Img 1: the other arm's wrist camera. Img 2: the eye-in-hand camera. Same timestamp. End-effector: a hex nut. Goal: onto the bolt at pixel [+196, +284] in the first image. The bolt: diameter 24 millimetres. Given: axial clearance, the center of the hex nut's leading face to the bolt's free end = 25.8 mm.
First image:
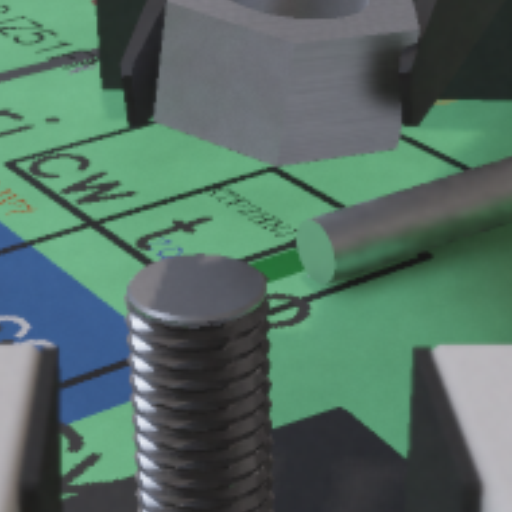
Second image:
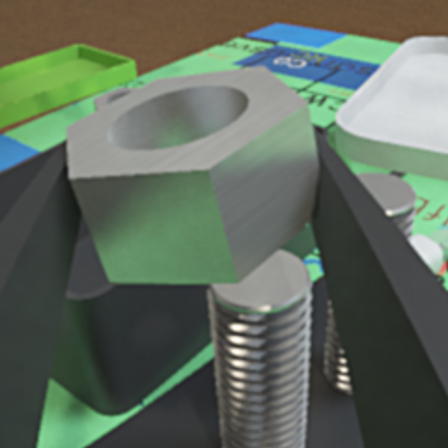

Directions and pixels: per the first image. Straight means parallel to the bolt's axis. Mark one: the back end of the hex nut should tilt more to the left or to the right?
left
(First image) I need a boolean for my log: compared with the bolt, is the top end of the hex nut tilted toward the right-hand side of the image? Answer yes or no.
yes
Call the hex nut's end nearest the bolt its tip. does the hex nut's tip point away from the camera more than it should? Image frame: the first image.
yes
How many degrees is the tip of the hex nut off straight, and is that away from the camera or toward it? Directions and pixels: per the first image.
2°, away from the camera
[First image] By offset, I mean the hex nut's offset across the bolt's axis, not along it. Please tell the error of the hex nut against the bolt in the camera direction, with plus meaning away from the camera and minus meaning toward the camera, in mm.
+12 mm
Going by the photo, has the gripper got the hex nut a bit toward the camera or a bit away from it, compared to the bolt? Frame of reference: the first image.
A bit away from the camera, 12 mm.
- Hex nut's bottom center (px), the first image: [274, 107]
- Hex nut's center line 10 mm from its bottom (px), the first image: [282, 50]
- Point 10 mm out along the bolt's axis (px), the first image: [194, 229]
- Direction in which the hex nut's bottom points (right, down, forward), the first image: [-0.10, 0.87, 0.48]
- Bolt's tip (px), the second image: [259, 275]
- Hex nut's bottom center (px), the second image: [205, 216]
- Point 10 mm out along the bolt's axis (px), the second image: [257, 238]
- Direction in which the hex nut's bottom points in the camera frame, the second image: [0.23, 0.87, 0.44]
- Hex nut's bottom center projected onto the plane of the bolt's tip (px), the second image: [214, 321]
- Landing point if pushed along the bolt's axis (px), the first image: [276, 249]
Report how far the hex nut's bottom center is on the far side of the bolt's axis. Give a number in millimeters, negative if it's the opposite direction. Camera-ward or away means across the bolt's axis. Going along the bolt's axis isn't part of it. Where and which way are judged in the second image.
-15
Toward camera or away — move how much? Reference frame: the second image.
15 mm away from the camera.
